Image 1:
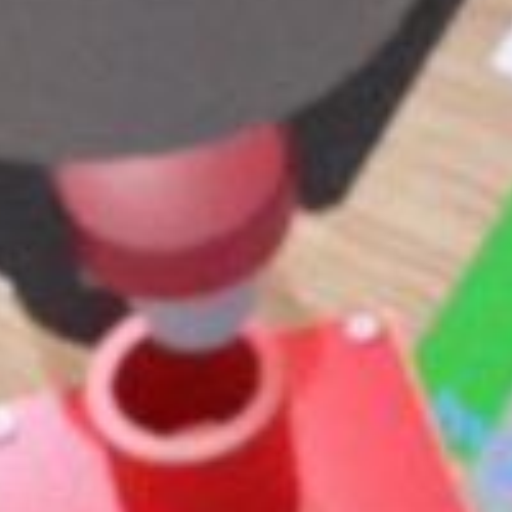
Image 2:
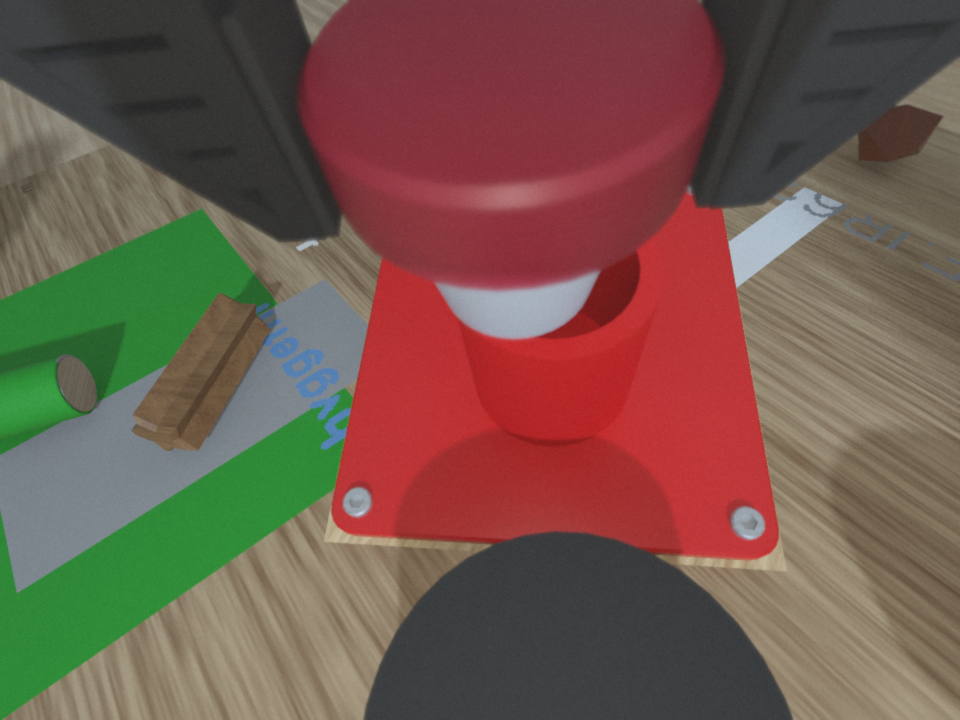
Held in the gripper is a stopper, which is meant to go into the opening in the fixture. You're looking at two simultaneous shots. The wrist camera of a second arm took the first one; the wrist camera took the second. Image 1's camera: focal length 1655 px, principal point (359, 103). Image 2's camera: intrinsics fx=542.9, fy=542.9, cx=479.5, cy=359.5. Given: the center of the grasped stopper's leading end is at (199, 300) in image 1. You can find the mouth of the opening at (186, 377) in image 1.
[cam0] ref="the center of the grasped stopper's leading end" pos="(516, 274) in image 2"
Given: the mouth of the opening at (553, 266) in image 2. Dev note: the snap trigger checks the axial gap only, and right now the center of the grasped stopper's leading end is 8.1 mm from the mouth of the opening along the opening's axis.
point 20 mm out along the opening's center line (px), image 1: (168, 292)
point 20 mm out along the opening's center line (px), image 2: (556, 157)
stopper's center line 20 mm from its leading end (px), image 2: (508, 145)
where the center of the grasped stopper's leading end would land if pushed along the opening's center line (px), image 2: (518, 309)
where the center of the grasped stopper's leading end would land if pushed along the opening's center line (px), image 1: (206, 333)

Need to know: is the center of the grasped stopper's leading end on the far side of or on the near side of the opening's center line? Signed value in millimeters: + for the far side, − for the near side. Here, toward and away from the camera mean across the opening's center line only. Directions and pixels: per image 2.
-7.4

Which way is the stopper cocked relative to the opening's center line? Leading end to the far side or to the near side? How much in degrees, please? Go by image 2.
near side, 0.7°
